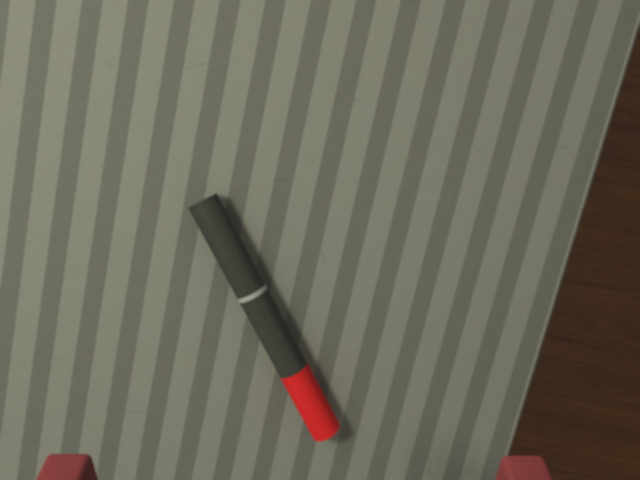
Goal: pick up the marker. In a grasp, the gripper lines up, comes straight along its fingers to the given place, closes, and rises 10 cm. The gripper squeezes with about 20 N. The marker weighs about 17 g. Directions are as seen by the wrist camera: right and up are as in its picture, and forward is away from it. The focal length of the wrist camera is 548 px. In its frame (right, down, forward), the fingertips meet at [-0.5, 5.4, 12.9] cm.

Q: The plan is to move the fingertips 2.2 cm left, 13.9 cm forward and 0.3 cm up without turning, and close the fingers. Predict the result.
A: The fingers miss it, and close on air.

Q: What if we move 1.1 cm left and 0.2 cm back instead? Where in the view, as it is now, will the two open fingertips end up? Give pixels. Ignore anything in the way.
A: [44, 473] and [453, 475]
